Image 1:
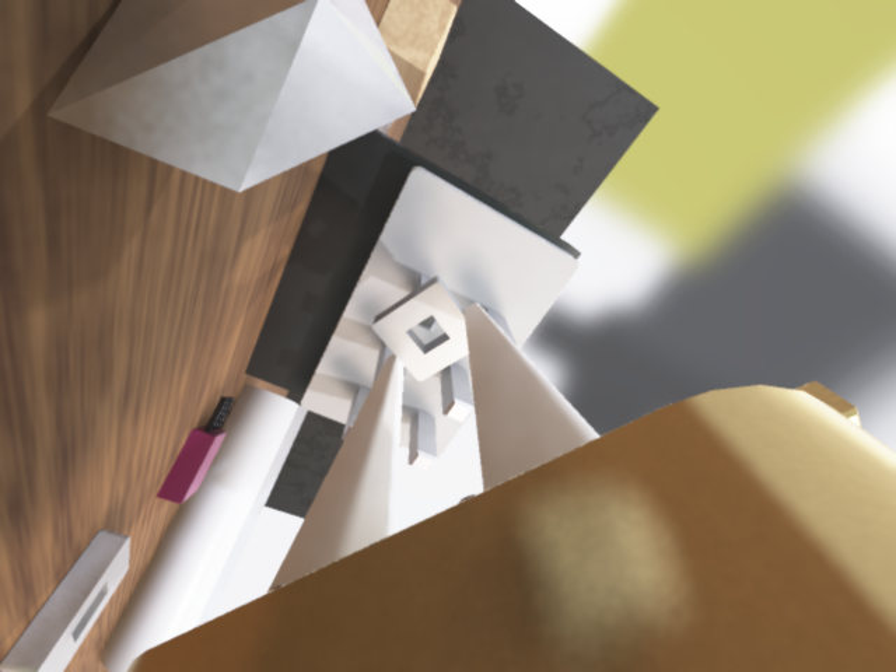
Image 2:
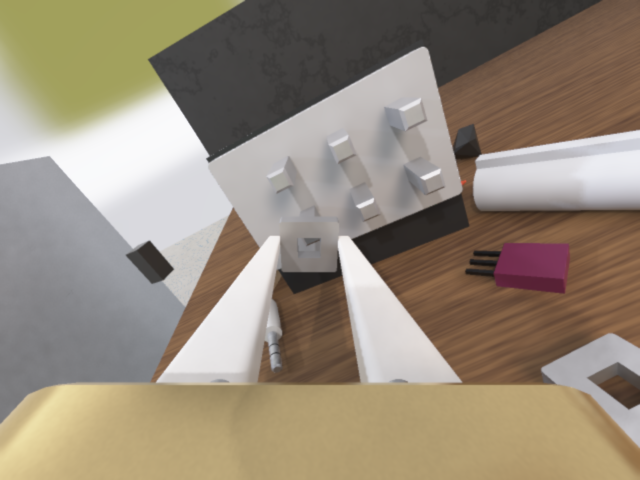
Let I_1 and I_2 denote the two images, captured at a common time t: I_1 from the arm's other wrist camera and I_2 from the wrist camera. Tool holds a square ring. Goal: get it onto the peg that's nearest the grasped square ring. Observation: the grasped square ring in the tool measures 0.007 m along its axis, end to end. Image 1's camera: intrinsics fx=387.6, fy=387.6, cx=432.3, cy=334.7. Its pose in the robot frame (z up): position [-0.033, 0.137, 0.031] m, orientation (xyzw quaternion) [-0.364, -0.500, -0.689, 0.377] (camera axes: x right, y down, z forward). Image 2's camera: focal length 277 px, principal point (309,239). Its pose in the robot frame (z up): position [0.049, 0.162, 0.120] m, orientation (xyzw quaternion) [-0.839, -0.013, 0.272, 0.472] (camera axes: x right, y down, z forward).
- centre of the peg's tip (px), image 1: (426,317)
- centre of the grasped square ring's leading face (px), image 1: (428,326)
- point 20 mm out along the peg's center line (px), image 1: (426,343)
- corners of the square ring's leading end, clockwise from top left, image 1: (373,317), (438,274), (482,334), (419,371)
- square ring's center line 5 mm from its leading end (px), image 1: (428,332)
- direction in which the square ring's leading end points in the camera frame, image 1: [0.00, -0.47, 0.88]
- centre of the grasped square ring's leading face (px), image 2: (309,241)
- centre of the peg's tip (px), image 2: (310,236)
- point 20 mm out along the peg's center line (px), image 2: (309,256)
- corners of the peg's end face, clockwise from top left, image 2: (301,234), (313,228), (318,239), (307,244)
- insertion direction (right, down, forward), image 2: [0.02, -0.46, 0.89]
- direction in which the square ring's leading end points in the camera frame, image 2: [0.00, -0.47, 0.88]
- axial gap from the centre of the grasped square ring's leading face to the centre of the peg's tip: 0.006 m
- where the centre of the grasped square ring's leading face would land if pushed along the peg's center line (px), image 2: (309,235)
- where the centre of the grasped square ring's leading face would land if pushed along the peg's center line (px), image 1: (428,318)
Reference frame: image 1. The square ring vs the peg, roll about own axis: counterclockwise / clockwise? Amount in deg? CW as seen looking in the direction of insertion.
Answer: 26° clockwise
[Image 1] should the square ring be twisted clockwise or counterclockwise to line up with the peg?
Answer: counterclockwise
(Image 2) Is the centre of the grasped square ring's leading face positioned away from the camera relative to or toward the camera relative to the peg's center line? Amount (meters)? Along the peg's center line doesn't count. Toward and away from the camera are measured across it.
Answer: 0.001 m toward
